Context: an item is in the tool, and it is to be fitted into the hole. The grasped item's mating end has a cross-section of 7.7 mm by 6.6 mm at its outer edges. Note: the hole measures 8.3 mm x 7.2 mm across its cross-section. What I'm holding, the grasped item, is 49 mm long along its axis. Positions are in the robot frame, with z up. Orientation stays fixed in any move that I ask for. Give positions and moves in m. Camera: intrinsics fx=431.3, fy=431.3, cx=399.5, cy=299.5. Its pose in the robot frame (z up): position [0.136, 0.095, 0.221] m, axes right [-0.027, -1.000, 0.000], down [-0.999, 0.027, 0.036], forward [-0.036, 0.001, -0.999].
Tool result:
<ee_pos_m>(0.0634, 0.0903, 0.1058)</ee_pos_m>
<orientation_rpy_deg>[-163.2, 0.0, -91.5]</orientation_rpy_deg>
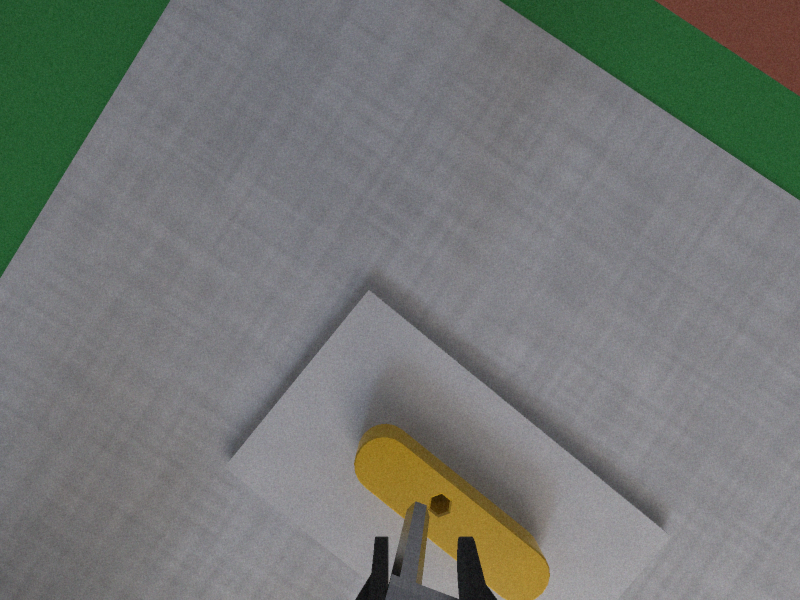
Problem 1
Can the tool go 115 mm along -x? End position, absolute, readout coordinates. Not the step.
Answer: (-0.0516, 0.0903, 0.1058)
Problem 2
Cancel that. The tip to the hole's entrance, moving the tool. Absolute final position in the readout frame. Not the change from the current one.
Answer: (0.0531, 0.0811, 0.0817)
